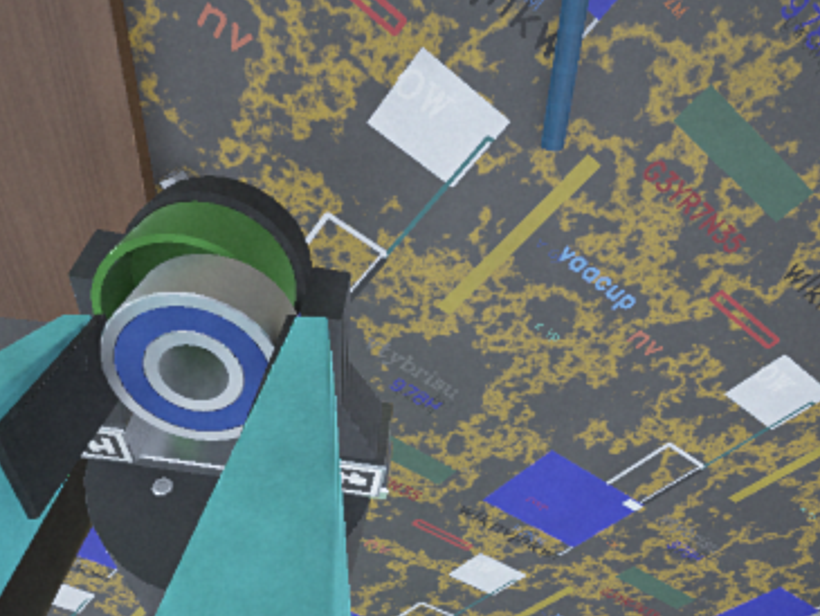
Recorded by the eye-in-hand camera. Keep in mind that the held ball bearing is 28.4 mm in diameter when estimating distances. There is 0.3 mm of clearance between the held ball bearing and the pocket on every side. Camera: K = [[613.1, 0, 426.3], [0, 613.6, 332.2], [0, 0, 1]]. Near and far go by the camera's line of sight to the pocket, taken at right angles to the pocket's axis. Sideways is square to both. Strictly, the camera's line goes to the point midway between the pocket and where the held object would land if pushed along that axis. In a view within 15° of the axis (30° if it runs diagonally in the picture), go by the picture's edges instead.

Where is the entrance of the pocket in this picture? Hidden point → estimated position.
(187, 319)

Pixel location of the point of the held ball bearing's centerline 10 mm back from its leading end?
(199, 363)

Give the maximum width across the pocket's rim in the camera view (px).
179

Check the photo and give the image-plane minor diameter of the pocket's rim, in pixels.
134

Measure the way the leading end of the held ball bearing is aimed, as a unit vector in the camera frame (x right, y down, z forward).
[0.01, -0.54, 0.84]

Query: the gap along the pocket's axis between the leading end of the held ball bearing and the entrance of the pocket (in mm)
1

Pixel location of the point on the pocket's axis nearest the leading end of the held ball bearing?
(185, 322)

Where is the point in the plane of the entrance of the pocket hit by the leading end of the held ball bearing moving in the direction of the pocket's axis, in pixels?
(220, 325)

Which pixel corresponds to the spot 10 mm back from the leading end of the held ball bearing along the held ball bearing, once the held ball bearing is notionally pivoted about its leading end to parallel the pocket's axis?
(199, 363)

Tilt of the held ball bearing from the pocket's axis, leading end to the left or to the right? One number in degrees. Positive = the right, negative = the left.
0

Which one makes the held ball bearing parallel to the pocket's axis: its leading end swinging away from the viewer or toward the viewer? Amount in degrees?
0 degrees

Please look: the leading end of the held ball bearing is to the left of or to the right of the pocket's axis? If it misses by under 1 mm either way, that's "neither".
right

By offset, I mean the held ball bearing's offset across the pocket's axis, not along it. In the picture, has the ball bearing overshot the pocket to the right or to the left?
It has overshot to the right.
